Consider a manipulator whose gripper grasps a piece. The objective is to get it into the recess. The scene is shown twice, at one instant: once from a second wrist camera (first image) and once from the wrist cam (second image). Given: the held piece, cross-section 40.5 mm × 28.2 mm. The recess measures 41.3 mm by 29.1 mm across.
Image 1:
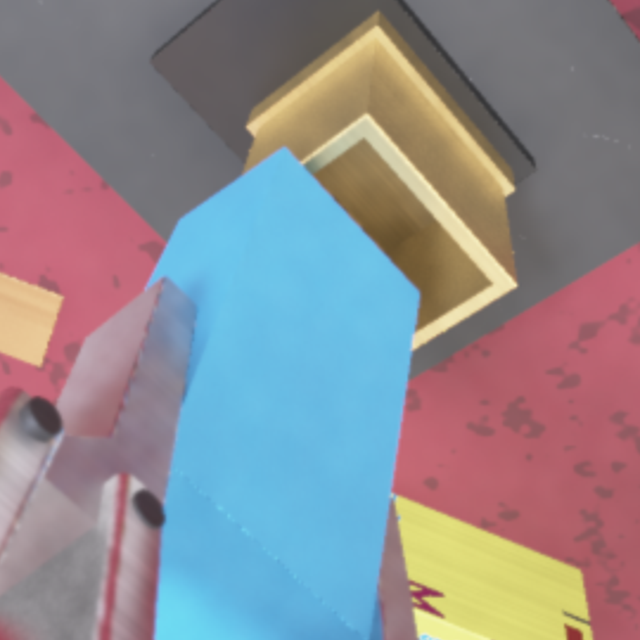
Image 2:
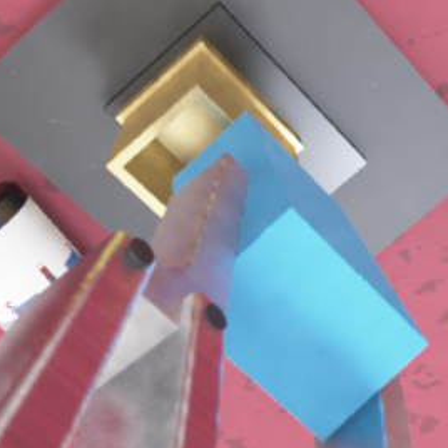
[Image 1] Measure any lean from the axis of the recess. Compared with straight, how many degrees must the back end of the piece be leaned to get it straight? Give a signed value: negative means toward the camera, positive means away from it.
-5°
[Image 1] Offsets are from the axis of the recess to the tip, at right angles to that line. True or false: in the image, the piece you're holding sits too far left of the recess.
True
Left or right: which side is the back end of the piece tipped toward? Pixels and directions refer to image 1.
Left
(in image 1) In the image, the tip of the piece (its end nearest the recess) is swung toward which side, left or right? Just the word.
right
